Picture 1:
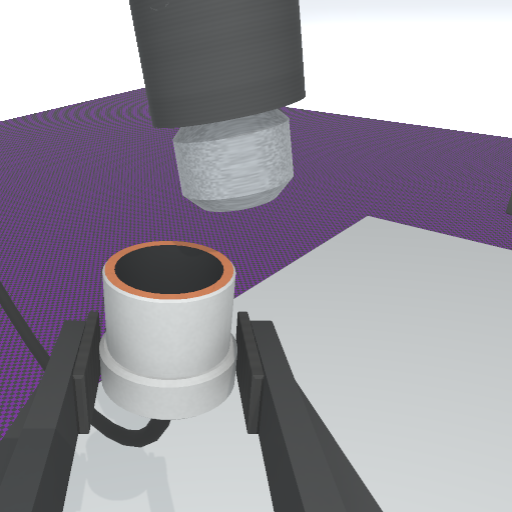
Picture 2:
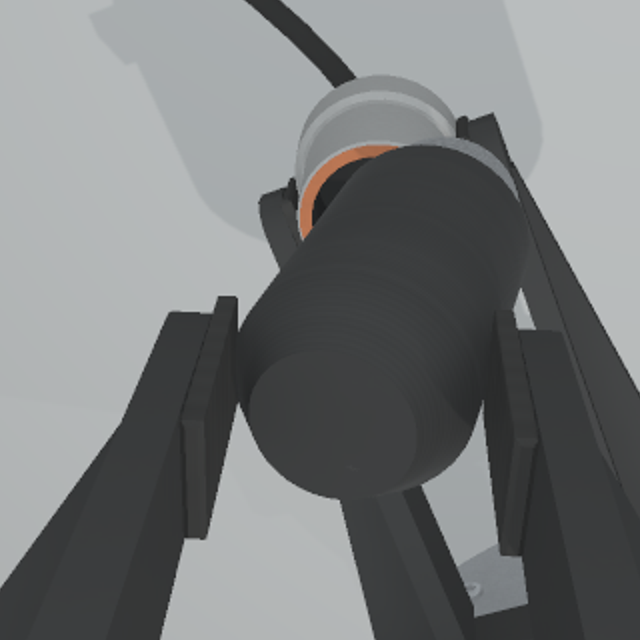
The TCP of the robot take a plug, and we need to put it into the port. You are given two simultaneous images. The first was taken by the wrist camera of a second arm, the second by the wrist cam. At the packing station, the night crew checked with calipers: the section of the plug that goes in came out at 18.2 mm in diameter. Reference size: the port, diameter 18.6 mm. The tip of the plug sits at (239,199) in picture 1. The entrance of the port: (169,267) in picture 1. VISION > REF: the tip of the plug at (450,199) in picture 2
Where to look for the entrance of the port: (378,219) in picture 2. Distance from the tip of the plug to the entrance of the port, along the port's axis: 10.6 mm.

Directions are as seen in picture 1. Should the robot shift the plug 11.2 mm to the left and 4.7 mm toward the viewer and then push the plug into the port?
Not yet. Tilt the plug's back end 12° to the right and 6° toward the viewer, pivoting on its tip. Then make that move, and push it straight in.
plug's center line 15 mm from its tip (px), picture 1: (226,103)
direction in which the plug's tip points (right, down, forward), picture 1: [0.19, 0.86, 0.47]
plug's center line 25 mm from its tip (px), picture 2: (407,281)
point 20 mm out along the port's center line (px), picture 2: (376,288)
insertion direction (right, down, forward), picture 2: [0.04, -0.54, 0.84]
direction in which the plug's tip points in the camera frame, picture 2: [0.27, -0.49, 0.83]
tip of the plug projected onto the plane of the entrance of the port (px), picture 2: (448,166)
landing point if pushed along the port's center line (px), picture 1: (234,258)
